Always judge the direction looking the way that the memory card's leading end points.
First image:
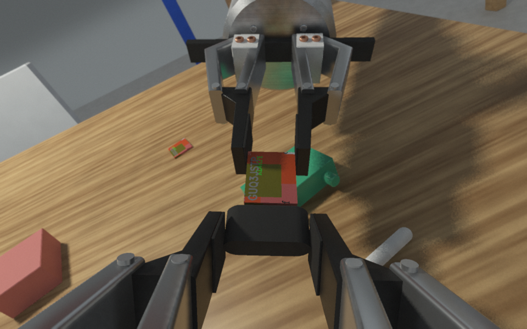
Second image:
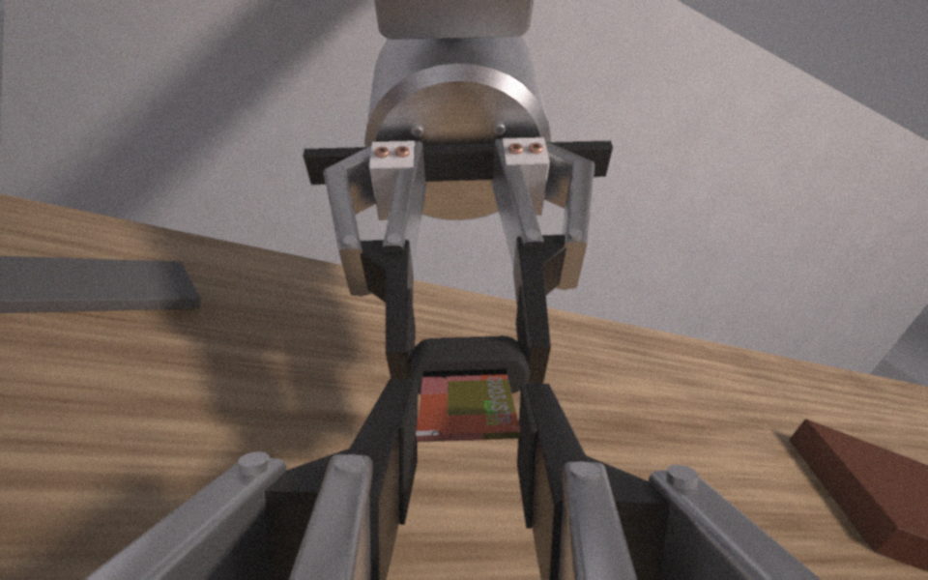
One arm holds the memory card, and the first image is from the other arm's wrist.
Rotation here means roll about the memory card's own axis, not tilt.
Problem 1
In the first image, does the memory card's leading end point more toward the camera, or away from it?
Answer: Toward

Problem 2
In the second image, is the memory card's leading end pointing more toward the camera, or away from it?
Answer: Away

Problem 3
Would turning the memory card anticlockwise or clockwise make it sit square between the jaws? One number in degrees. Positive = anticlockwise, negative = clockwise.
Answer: -3
